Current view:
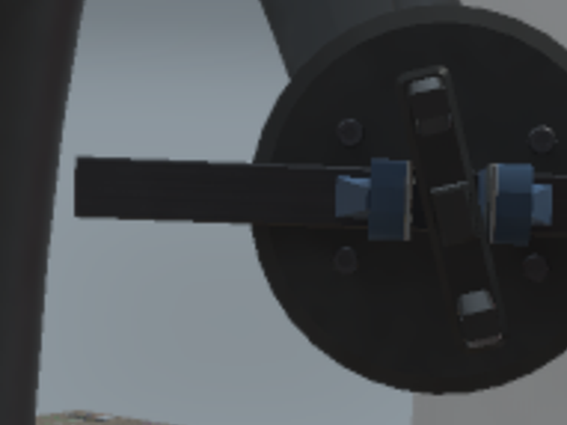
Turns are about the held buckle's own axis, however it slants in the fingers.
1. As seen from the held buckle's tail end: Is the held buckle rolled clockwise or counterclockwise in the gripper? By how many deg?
clockwise, 15 degrees
